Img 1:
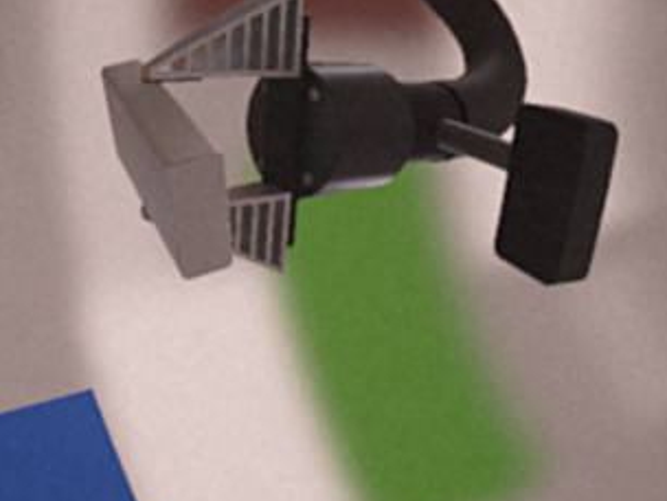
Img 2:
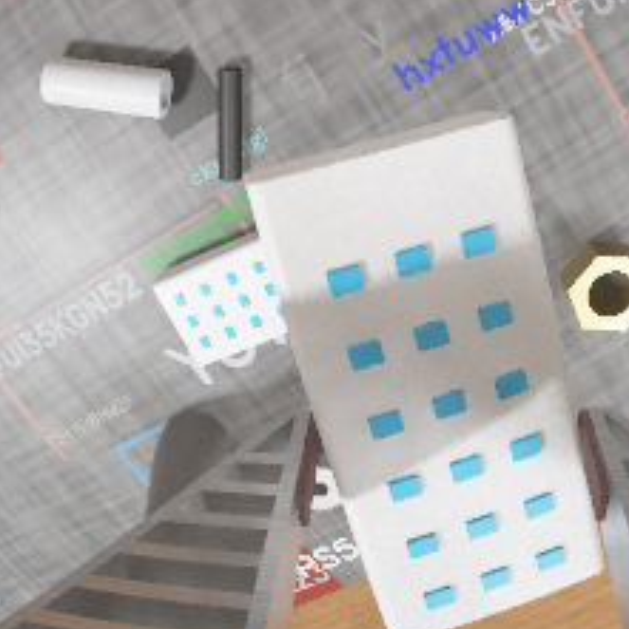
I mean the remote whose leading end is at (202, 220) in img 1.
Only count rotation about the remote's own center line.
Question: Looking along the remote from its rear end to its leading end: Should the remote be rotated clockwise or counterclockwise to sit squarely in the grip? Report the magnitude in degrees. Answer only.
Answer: Counterclockwise, 13°
